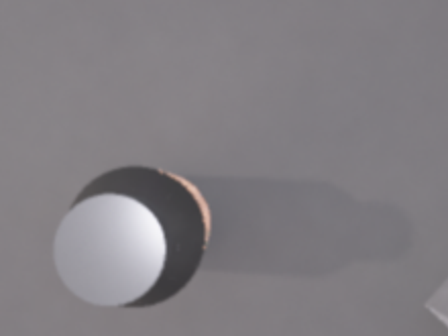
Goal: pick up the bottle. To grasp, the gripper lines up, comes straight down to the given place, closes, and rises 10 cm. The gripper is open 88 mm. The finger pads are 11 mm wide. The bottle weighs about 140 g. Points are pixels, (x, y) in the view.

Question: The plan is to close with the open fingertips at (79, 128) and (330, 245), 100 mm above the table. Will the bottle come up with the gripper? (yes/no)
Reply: no
